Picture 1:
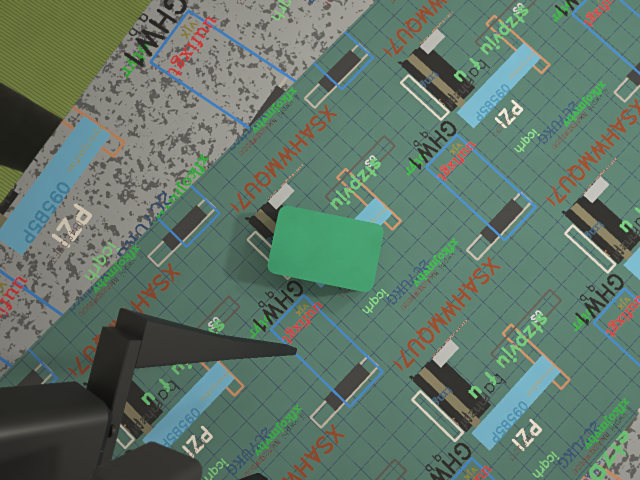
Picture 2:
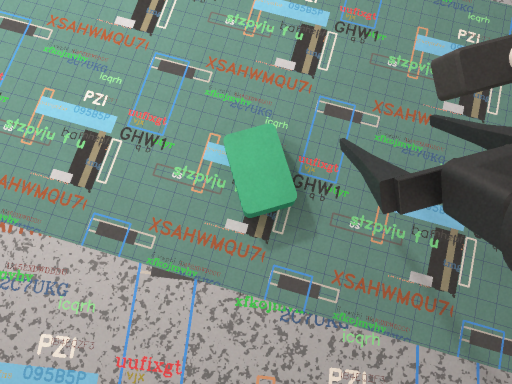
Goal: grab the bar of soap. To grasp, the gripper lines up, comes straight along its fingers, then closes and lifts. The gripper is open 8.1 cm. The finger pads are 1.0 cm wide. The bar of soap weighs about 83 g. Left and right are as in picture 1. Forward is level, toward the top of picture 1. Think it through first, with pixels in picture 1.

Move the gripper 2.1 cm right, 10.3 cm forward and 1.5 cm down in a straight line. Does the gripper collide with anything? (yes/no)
Path of the gripper's tip: (277, 413) to (309, 258)
Height above the table: 5.8 cm to 4.3 cm
Nothing is in the way.
Answer: no
